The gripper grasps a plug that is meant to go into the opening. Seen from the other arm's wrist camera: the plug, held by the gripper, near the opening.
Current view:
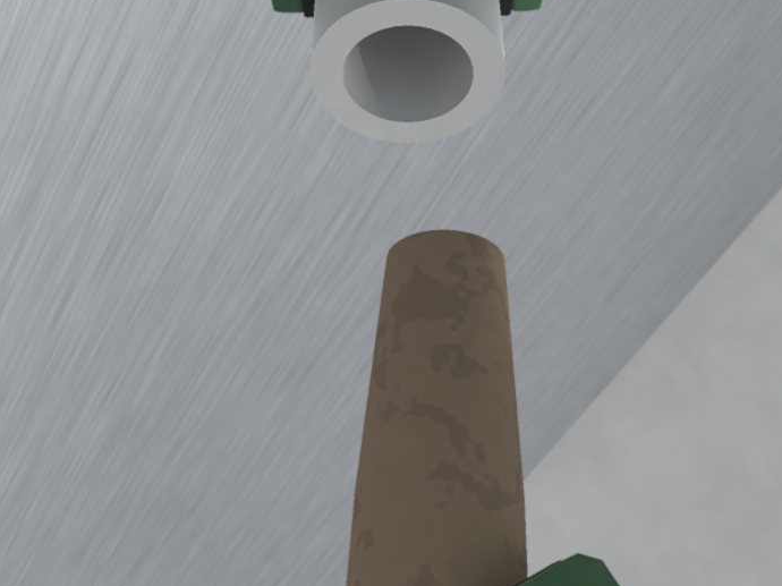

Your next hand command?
Tilt the plug's tail end 3° right and 4° towards the camera, pivoting on its tip. Move the plug 0.30 cm left and 0.06 cm towards the camera. Then slide it straight in.
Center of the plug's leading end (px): (445, 262)
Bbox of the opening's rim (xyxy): [342, 25, 473, 121]
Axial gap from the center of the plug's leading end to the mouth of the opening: 2.19 cm
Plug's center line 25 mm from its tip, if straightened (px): (456, 555)
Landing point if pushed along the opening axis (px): (438, 80)
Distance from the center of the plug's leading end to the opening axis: 0.30 cm
